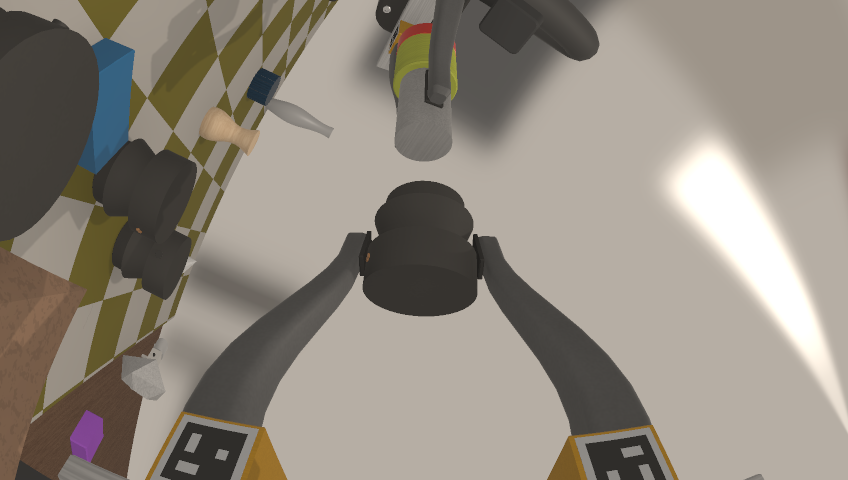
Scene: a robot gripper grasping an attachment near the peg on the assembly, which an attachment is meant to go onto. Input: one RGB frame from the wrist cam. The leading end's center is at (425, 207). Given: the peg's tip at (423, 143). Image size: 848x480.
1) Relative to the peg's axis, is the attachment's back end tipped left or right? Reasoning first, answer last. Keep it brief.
Leading end at (425, 207)
30 mm back along its center line: (420, 277)
If it were straight, that would be at (423, 281)
The difference has a component of 2.6 px left
At about 3.0 px/mm, that's 2.6 / 3.0 = 0.9 mm
Its back end leans asin(0.9 / 30) = 2° that way, so its leading end points right
Answer: Left
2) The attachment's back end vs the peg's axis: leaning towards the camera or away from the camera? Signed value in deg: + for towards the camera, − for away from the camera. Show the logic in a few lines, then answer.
If it were straight, the attachment would be seen about 57° from end-on
It's seen about 51° from end-on
Its back end leans 57 - 51 = 6° towards the camera, so its leading end points away from the camera
Answer: 6
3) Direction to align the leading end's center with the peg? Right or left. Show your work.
Leading end at (425, 207), peg at (423, 143)
Gap along the axis ≈ 22.6 mm
Pushed straight on, it lands at (426, 160)
Its miss has a component of 3.5 px right
Scale that way ≈ 2.53 px/mm
Offset = 3.5 / 2.53 = 1.4 mm
Answer: Left
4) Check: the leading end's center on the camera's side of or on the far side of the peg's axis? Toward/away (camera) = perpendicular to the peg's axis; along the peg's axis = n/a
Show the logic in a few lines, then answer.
Leading end at (425, 207), peg at (423, 143)
Gap along the axis ≈ 22.6 mm
Pushed straight on, it lands at (426, 160)
Its miss has a component of 17.5 px away from the camera
Scale that way ≈ 1.66 px/mm
Offset = 17.5 / 1.66 = 10.5 mm
Answer: Far side
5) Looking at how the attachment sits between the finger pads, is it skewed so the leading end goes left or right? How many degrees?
Right, 2°
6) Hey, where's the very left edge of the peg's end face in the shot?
(394, 142)
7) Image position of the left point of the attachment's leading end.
(385, 205)
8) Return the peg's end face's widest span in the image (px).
58 px
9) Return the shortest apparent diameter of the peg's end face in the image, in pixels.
39 px
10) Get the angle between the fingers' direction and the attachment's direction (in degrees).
31°
